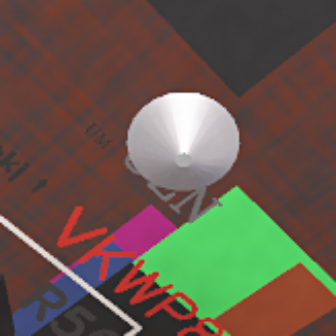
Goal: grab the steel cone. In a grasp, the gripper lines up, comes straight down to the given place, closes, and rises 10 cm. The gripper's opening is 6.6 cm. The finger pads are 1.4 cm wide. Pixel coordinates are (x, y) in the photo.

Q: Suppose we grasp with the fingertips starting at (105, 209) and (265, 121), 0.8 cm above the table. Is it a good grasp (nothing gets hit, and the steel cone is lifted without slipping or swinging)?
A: No.
